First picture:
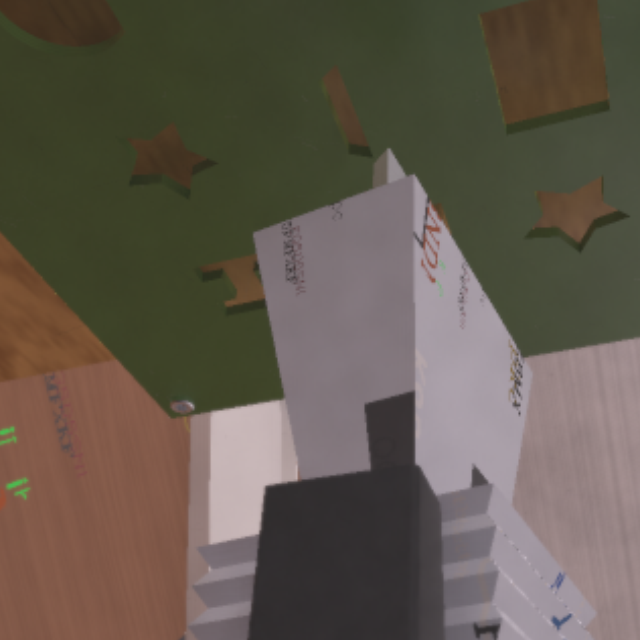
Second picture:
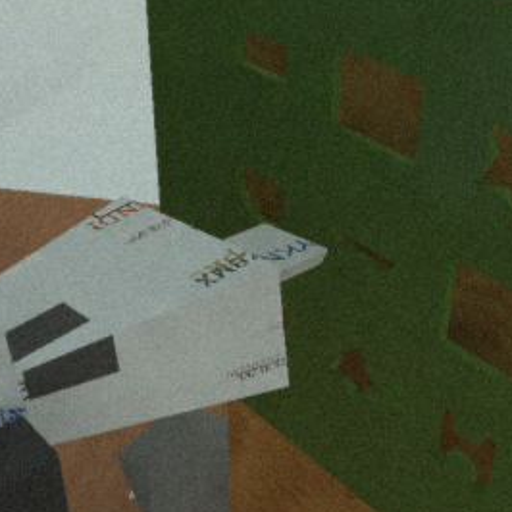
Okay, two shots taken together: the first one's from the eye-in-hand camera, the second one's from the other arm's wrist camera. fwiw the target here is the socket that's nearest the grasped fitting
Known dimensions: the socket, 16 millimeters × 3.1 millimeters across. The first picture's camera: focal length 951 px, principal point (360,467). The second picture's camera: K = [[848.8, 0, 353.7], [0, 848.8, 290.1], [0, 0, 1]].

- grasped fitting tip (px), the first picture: (404,191)
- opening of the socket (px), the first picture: (345,116)
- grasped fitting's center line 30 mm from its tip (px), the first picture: (407,392)
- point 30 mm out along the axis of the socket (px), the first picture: (340,290)
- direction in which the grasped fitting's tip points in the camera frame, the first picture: [0.01, -0.87, 0.49]
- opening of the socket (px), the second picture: (361,251)
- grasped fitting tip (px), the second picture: (296,243)
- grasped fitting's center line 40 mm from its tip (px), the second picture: (66,343)
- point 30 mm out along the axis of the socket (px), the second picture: (224,316)
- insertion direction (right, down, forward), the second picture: [0.71, -0.36, 0.61]
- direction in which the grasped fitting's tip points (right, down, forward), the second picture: [0.71, -0.36, 0.61]
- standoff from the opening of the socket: 16 mm
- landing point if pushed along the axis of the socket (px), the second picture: (366,213)
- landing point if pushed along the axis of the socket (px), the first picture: (403,104)
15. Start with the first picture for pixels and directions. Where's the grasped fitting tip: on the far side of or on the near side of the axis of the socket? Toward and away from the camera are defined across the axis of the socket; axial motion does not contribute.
near side
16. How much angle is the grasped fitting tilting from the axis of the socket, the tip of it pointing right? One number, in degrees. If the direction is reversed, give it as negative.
0
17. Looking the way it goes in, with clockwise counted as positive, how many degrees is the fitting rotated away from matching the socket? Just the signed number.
-9
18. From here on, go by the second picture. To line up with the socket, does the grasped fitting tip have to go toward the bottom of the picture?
yes
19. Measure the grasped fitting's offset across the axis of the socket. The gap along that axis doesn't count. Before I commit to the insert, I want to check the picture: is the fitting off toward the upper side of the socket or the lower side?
It's off toward the upper side in the picture.
